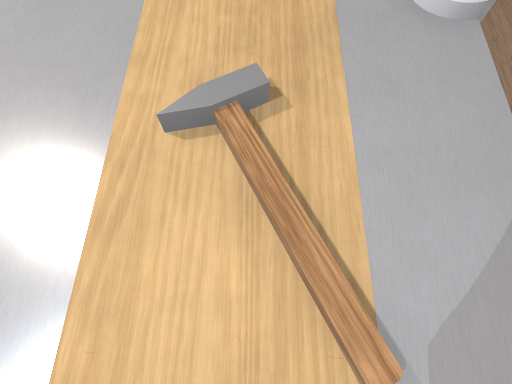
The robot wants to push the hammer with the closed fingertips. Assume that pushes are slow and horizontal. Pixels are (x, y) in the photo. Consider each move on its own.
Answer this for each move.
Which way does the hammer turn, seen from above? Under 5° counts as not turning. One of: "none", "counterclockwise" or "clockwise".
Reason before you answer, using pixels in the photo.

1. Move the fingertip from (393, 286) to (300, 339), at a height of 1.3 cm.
Center of mass: (231, 112)
Looking along the push, its line passes 17.5 cm left of the center of mass.
Pushing on the left turns it clockwise.
Answer: clockwise

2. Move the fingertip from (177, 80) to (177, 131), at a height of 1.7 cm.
Center of mass: (231, 112)
Looking along the push, its line passes 4.4 cm right of the center of mass.
Pushing on the right turns it counterclockwise.
Answer: counterclockwise
